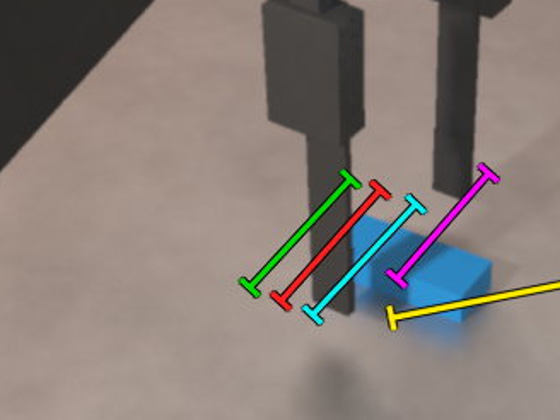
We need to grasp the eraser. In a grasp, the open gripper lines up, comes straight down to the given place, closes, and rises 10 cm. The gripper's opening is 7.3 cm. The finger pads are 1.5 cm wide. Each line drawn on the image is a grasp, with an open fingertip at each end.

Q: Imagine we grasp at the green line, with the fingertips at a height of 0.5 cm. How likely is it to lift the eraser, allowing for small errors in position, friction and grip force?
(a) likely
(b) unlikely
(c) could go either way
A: b
